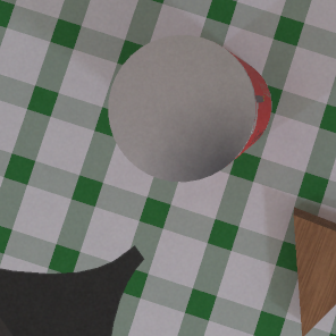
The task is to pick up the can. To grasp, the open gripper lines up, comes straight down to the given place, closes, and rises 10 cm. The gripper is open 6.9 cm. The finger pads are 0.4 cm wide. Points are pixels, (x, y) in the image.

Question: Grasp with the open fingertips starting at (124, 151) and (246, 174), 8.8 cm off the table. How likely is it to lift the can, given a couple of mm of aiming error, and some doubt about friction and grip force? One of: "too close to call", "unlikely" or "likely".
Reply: unlikely
